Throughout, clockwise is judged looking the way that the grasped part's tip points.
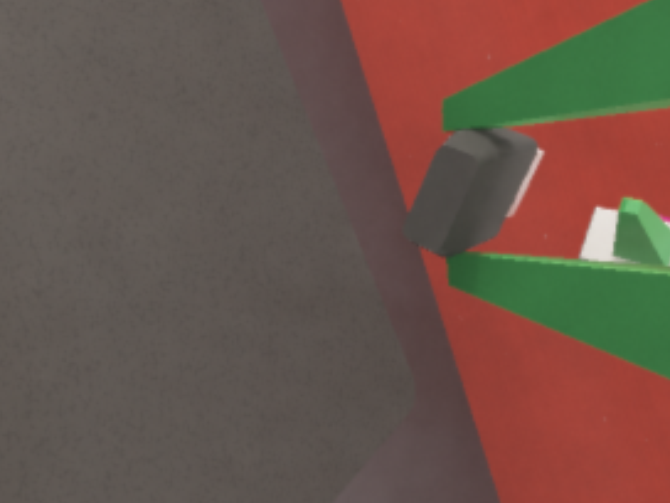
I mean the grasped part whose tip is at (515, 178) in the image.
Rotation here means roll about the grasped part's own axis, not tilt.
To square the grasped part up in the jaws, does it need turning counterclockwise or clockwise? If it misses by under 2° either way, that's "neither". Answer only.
counterclockwise
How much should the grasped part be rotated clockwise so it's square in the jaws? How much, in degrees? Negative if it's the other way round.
-26
